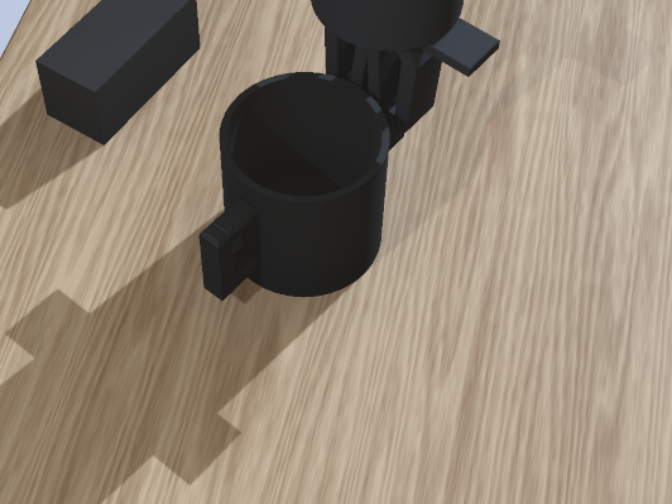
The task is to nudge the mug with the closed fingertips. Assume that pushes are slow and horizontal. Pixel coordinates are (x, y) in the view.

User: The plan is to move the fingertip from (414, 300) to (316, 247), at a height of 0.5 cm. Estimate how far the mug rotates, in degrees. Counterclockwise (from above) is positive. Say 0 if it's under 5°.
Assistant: 0

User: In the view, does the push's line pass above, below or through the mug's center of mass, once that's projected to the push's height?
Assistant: Through it

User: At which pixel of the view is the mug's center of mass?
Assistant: (296, 200)
